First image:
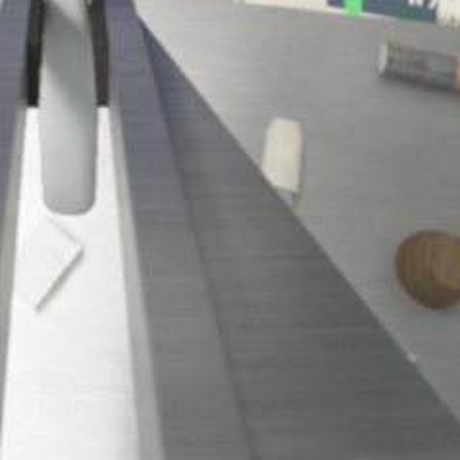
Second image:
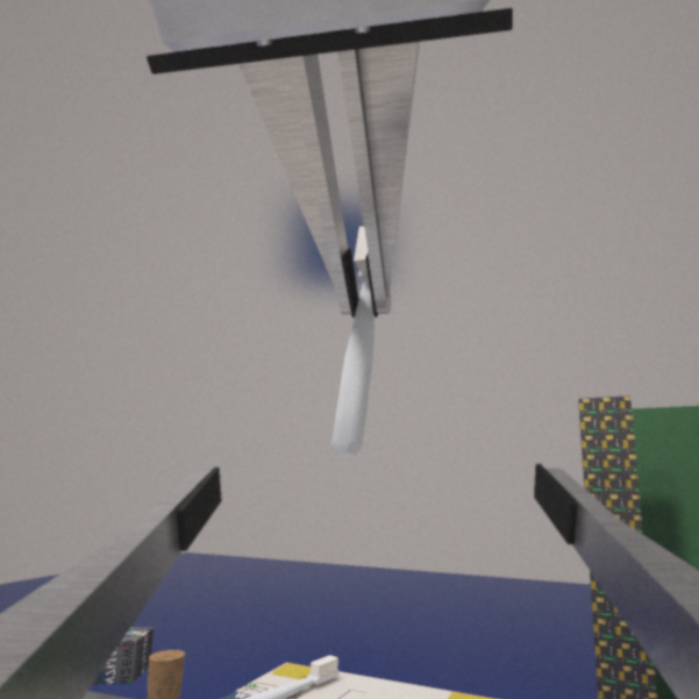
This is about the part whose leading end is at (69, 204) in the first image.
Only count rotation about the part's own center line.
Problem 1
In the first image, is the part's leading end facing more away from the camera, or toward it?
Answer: away
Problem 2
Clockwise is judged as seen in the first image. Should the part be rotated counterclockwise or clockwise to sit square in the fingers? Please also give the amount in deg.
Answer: counterclockwise, 7°
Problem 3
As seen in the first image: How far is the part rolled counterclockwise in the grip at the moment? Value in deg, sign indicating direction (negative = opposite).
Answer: -7
